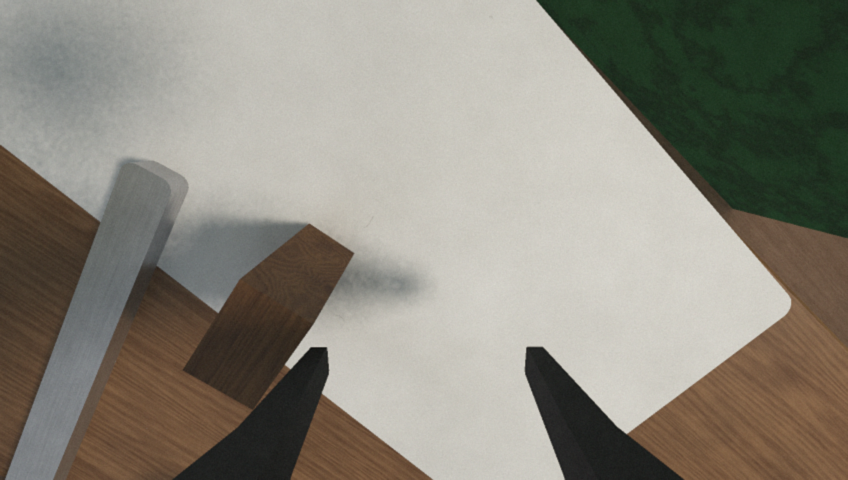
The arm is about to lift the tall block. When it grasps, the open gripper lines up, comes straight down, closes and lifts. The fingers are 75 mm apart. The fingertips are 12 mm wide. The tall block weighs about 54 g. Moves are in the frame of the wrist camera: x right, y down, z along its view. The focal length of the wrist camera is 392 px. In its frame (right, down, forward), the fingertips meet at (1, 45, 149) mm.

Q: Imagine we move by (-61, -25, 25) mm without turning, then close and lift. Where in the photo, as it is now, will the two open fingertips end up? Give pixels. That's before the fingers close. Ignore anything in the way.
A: (204, 284) and (372, 284)

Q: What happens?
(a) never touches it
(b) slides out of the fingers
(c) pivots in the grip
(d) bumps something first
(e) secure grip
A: e

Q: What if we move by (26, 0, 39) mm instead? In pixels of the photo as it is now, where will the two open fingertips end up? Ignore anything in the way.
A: (402, 334) and (558, 333)

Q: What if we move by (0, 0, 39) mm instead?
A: (348, 334) and (504, 334)
